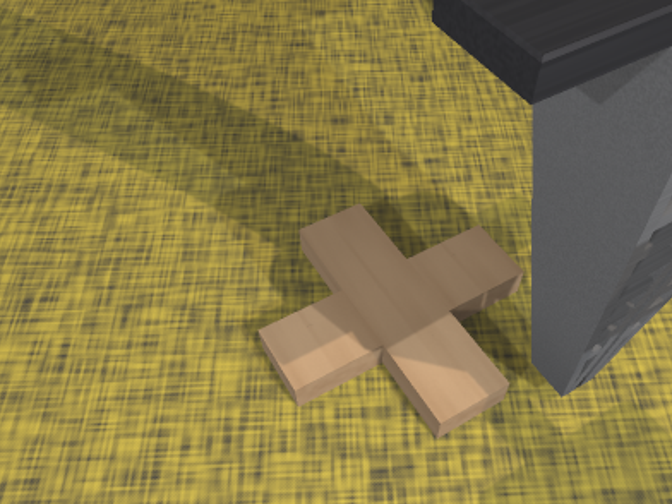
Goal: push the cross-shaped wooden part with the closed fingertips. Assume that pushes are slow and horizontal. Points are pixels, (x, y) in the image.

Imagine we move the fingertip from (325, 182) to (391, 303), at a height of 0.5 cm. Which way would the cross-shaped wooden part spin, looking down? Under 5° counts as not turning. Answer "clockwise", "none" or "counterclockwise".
none

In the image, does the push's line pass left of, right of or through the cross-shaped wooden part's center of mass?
Through it

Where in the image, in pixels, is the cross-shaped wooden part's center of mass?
(394, 309)

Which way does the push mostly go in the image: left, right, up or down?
down
